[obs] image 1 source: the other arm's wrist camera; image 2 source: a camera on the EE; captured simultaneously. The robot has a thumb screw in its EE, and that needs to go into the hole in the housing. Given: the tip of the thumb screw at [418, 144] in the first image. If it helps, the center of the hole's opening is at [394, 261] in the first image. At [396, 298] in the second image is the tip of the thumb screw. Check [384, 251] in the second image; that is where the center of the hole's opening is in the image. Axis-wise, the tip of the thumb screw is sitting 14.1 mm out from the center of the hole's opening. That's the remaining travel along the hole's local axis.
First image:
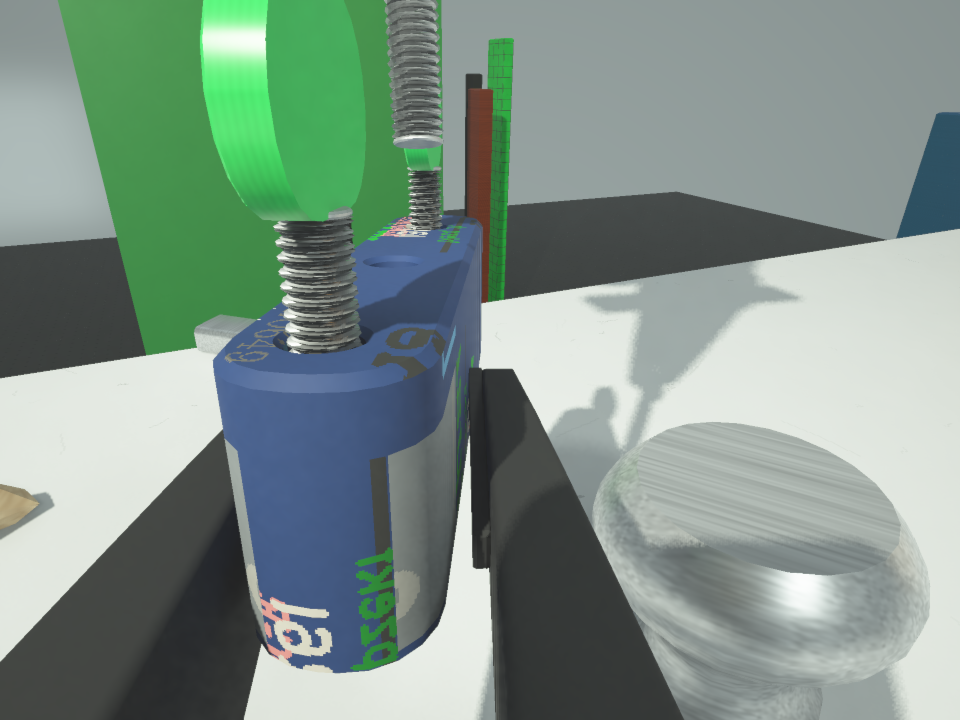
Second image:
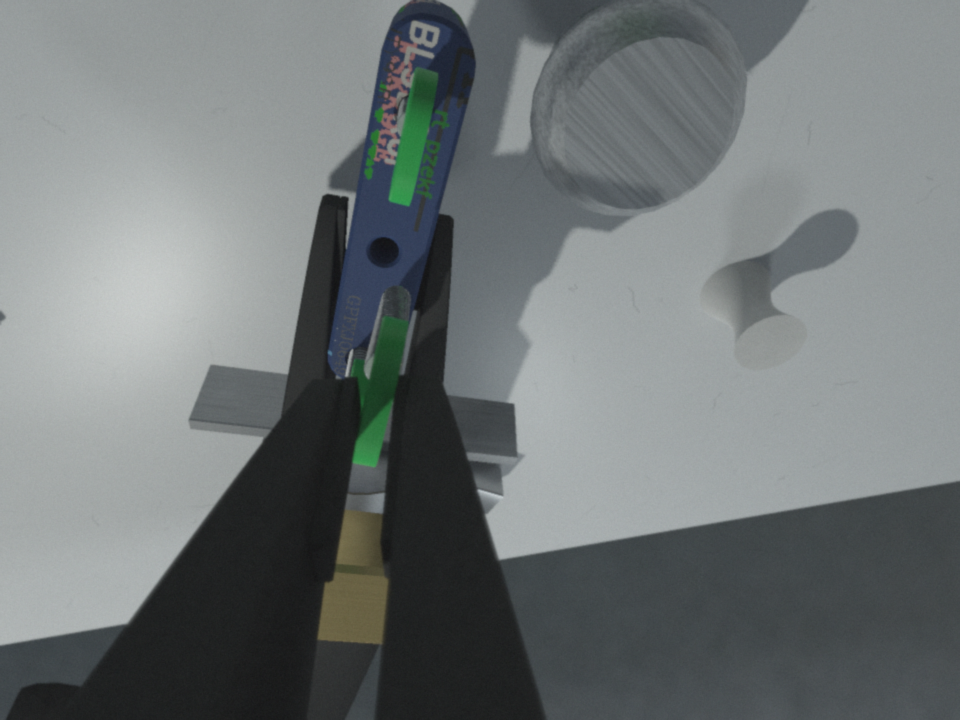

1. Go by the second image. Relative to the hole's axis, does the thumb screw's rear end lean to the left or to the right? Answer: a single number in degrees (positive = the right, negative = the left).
-2

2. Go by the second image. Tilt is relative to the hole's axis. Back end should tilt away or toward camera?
away

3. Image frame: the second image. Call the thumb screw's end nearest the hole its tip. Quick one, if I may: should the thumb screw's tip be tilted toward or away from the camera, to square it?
Toward

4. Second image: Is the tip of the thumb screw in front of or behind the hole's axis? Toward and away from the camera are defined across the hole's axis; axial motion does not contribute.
Behind

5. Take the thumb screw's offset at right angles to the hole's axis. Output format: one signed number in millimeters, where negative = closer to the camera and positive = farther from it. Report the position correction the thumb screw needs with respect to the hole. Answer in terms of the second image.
-3
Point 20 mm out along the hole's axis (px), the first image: [386, 90]
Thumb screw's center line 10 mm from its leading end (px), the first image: [413, 51]
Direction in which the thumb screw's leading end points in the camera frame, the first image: [0.04, 0.98, 0.17]
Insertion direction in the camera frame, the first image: [-0.01, 0.93, 0.36]
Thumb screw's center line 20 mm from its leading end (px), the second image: [389, 336]
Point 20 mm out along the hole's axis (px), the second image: [377, 298]
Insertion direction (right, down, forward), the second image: [-0.07, -0.59, 0.80]
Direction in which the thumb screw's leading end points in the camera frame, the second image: [-0.07, -0.42, 0.90]
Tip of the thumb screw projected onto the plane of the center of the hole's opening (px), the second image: [399, 266]
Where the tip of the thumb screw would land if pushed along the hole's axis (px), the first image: [421, 266]
